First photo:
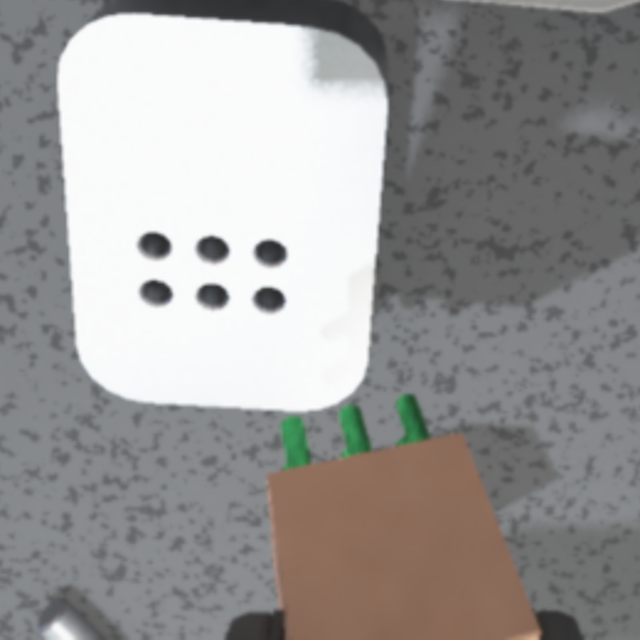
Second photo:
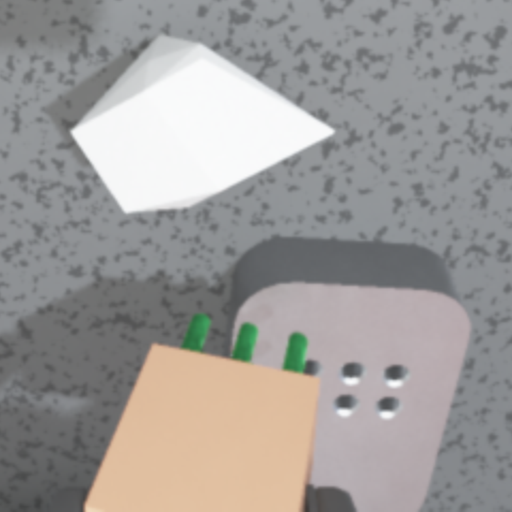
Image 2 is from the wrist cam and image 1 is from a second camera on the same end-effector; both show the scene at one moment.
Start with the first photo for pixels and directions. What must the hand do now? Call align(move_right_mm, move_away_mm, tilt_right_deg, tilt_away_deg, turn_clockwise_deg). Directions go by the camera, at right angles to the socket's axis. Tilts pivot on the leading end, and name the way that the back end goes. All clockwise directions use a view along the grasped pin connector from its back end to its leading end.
align(-22.9, -15.9, -15, 1, 4)
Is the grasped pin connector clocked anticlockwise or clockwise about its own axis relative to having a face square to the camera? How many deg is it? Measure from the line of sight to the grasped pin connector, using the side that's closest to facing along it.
clockwise, 9.4 deg
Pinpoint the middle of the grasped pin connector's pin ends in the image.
(350, 434)
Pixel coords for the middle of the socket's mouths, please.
(212, 273)
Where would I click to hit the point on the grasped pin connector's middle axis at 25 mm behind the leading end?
(393, 601)
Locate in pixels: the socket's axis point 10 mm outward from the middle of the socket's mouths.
(197, 320)
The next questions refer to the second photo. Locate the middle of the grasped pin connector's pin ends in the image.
(248, 349)
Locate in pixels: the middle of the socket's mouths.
(349, 388)
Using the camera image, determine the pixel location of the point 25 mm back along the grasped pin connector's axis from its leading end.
(210, 487)
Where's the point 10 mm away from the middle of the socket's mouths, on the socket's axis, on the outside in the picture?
(358, 437)
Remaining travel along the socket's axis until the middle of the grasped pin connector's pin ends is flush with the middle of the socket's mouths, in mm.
9.7 mm
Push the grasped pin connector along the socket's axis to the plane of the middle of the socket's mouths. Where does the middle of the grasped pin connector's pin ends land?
(245, 305)
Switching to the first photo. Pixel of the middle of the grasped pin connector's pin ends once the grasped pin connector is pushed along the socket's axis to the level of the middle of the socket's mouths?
(354, 384)
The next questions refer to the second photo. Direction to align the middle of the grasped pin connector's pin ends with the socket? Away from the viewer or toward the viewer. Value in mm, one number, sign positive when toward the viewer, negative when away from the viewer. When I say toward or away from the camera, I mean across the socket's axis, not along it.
-22.6
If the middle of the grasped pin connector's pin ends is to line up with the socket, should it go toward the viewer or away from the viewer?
away
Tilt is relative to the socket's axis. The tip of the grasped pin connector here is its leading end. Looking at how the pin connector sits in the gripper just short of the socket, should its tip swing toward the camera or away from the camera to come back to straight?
Its tip should swing 4.1° toward the camera.
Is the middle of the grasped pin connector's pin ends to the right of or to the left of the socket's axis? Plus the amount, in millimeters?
left, 16.3 mm
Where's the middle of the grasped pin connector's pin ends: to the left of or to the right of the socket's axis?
left
